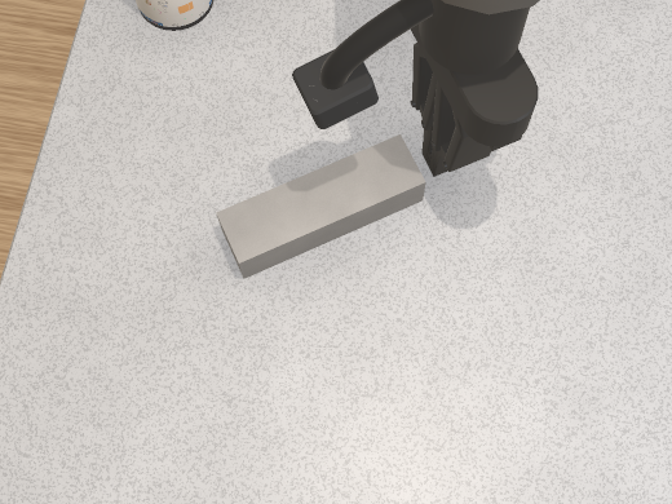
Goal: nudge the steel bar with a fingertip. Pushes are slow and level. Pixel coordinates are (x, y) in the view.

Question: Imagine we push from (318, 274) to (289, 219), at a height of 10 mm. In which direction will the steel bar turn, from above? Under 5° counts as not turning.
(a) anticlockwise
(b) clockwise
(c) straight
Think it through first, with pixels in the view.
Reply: In the view, it goes mostly up.
The center of mass is at (322, 206).
The push's line passes left of the center of mass.
Pushing up, left of the center of mass, turns it clockwise.
Answer: b
